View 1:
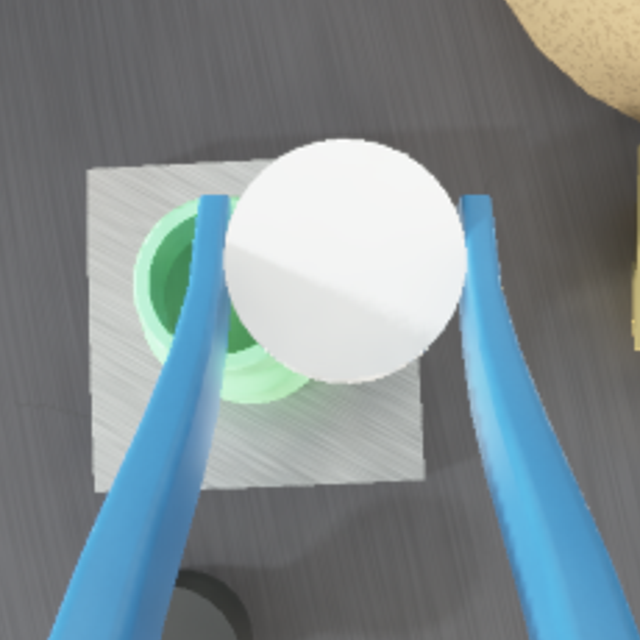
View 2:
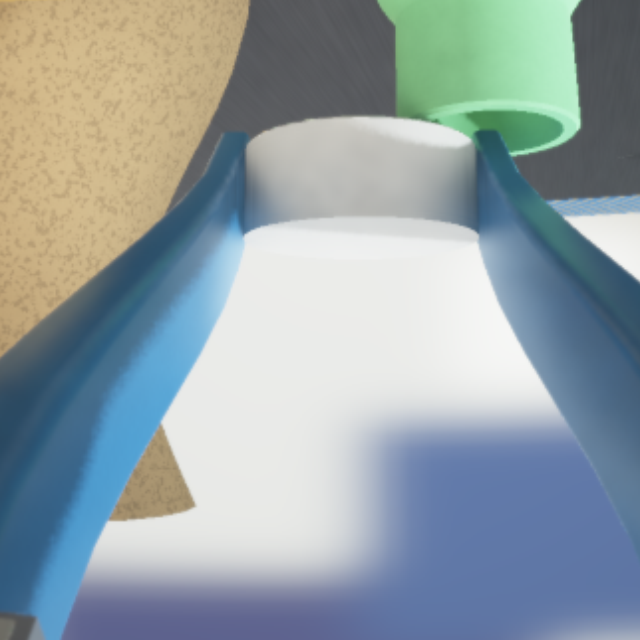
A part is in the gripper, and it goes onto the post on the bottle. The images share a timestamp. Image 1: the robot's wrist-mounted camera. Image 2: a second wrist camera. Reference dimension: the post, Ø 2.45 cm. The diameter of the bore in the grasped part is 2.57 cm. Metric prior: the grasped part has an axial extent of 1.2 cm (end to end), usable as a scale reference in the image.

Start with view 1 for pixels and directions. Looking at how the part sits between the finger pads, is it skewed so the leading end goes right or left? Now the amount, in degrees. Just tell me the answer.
0°

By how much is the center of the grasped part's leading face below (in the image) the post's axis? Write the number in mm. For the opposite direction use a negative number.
-1

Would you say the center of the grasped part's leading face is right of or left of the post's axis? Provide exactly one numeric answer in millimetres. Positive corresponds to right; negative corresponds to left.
17

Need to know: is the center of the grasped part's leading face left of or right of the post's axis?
right
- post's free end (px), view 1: [220, 281]
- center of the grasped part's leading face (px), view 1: [345, 270]
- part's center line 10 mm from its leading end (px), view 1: [345, 259]
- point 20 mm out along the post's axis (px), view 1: [204, 260]
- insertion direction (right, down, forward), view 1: [0.00, 0.15, 0.99]
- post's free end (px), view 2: [489, 134]
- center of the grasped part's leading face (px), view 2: [360, 151]
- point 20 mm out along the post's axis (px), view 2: [495, 282]
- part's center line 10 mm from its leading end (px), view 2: [361, 224]
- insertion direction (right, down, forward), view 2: [-0.01, -0.97, 0.26]
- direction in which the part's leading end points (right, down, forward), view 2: [-0.01, -0.97, 0.26]
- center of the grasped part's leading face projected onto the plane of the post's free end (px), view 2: [360, 137]
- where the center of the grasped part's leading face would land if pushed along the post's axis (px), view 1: [345, 272]
